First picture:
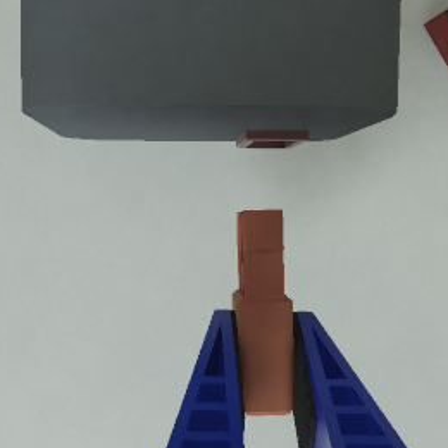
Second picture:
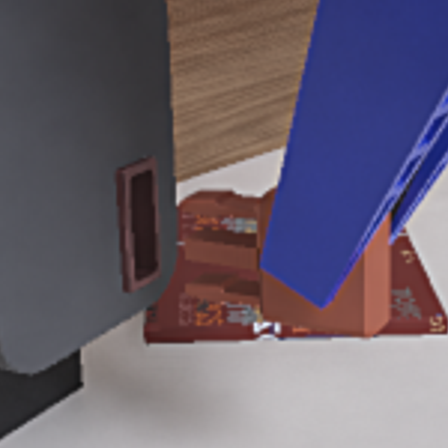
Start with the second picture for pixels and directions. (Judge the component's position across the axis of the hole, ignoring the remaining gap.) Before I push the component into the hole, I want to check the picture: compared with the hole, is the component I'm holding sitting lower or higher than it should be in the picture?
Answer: lower
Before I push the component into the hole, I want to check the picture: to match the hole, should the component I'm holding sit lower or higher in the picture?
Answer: higher
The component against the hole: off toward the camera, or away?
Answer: toward the camera
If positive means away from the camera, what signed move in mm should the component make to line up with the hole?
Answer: +1.6 mm
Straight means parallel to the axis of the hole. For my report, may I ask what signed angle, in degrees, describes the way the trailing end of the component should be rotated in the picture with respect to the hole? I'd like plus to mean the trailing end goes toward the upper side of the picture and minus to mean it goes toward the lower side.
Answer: -2°
